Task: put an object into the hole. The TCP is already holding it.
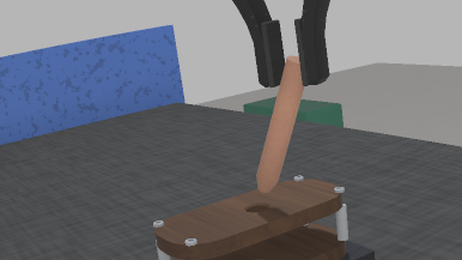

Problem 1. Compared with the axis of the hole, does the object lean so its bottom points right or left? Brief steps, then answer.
Bottom at [264, 189]
50 mm back along its center line: [293, 80]
If it were straight, that would be at [248, 73]
The difference has a component of 42.3 px right
At about 2.49 px/mm, that's 42.3 / 2.49 = 17.0 mm
Its back end leans asin(17.0 / 50) = 20° that way, so its bottom points left
So: Left

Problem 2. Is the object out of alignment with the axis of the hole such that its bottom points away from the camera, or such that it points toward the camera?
Away

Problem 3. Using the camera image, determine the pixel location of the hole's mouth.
[257, 207]

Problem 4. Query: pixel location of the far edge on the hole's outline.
[256, 203]

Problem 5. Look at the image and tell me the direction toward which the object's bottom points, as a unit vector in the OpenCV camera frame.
[-0.17, 0.88, 0.45]

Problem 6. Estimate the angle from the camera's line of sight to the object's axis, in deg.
62

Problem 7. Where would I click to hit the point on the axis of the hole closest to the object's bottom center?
[255, 190]

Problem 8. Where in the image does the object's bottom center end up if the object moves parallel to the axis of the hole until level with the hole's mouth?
[266, 206]
